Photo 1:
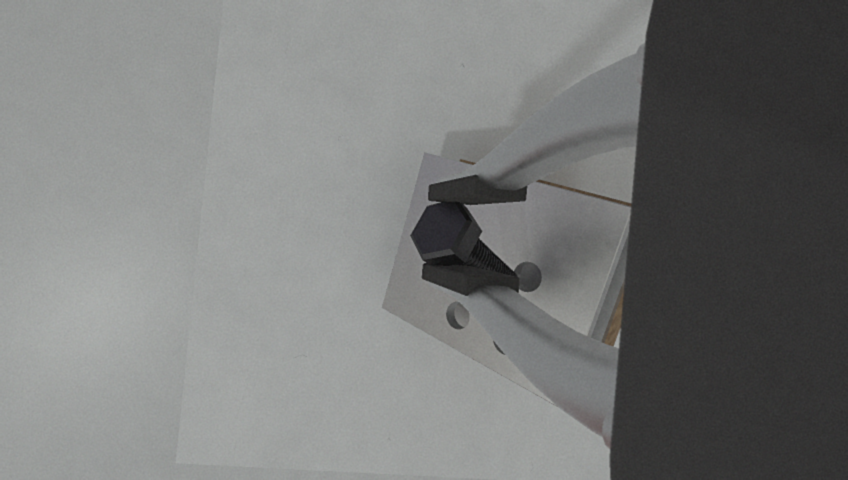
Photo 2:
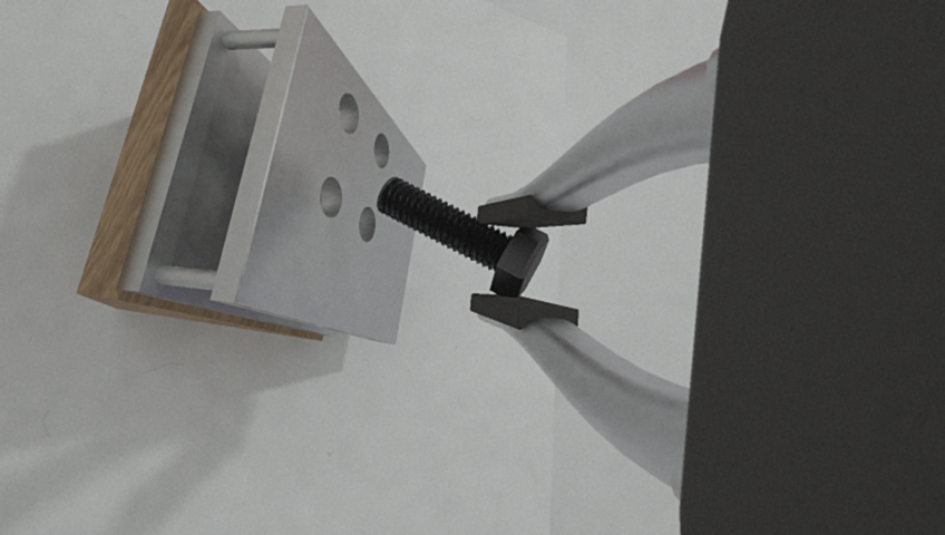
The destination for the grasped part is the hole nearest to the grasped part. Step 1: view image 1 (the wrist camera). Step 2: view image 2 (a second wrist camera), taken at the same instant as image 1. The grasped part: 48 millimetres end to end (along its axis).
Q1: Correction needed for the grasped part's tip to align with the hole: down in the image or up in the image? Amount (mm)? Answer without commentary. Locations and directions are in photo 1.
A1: 1.6 mm up
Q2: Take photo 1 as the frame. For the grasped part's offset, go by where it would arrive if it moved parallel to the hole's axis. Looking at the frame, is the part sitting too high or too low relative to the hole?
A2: Too low
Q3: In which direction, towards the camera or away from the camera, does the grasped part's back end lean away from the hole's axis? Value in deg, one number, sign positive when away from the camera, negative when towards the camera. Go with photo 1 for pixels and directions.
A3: -3
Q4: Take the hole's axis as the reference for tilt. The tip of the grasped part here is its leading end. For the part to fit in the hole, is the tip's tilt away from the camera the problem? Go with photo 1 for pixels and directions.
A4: Yes
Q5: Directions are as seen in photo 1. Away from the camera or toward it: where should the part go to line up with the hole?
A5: Toward it
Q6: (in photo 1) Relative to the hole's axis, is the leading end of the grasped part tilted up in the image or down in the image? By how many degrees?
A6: 23 deg down
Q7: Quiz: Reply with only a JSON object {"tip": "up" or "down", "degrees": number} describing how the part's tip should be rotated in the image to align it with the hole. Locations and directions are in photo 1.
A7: {"tip": "up", "degrees": 23}
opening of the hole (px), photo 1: [527, 276]
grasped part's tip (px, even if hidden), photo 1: [503, 283]
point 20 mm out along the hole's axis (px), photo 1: [505, 278]
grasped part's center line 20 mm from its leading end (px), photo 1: [480, 263]
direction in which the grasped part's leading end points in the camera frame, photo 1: [0.54, 0.42, 0.73]
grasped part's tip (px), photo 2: [387, 194]
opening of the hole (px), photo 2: [331, 197]
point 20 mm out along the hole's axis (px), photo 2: [392, 200]
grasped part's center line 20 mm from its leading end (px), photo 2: [445, 224]
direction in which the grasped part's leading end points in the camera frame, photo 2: [-0.86, -0.46, 0.21]
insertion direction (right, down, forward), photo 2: [-0.96, -0.08, 0.26]
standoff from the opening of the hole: 17.6 mm
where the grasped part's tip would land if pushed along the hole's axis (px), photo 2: [334, 191]
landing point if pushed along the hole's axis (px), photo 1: [523, 281]
